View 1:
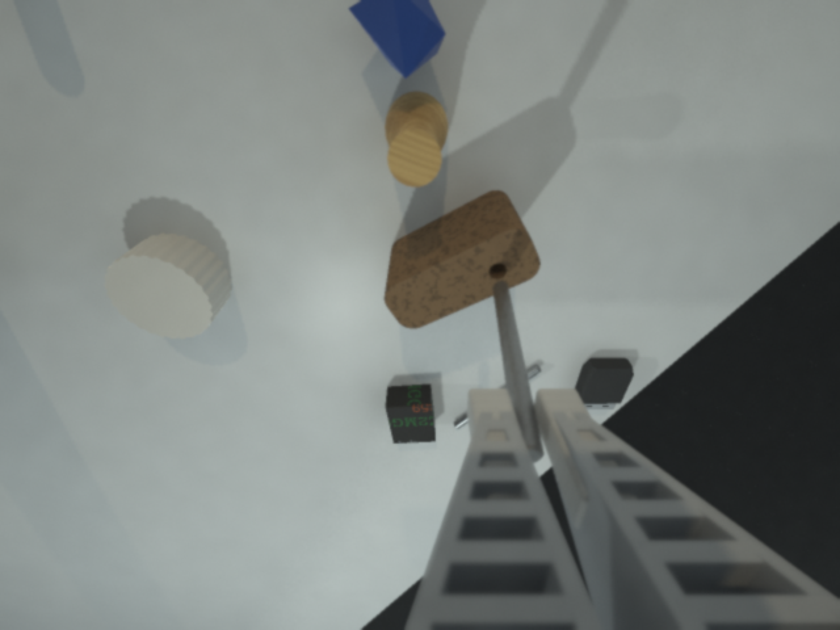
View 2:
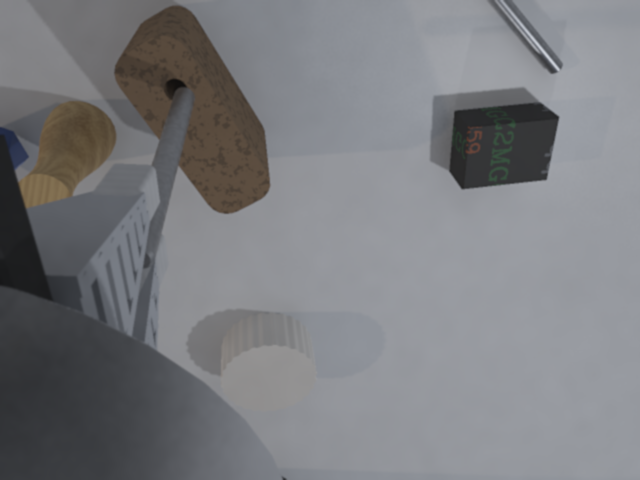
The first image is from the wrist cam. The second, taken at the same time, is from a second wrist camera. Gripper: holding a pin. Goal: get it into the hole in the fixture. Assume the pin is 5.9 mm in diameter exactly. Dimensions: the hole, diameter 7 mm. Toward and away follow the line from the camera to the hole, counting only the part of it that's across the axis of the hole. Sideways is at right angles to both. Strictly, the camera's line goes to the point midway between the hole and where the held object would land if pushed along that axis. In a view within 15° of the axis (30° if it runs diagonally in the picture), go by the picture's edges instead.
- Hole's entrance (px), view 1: (497, 271)
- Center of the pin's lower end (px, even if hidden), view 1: (500, 287)
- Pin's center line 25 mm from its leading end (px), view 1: (507, 325)
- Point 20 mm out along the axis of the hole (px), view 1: (507, 300)
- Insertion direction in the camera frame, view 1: [0.00, -0.59, 0.81]
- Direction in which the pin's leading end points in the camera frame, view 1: [0.09, -0.55, 0.83]
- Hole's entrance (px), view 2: (175, 90)
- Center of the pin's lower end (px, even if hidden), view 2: (184, 96)
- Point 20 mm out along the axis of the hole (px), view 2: (169, 114)
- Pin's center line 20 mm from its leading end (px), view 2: (175, 127)
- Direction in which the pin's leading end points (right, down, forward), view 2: [-0.08, -0.62, 0.78]
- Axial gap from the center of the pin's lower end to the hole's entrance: 6.4 mm
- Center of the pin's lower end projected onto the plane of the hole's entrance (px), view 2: (186, 88)
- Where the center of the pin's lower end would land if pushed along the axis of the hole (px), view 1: (497, 278)
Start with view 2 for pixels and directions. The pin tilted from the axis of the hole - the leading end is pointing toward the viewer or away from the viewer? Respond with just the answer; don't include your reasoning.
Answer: Toward
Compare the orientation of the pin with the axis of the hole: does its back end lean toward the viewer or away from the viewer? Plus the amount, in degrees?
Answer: 6 degrees away
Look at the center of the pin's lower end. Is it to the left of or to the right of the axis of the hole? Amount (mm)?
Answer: 2.9 mm right
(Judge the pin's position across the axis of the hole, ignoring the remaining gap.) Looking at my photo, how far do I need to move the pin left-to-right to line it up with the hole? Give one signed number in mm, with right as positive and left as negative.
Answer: -2.9 mm
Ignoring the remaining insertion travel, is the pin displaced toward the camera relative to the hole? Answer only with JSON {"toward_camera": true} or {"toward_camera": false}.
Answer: {"toward_camera": true}
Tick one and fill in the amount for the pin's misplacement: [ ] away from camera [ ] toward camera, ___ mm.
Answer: Toward camera, 1.4 mm
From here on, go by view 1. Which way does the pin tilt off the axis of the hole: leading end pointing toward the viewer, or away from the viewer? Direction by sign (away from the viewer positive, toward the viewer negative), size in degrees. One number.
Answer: 5
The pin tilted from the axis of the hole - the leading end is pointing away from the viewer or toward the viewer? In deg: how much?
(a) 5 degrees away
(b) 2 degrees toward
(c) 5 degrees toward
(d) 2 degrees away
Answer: a
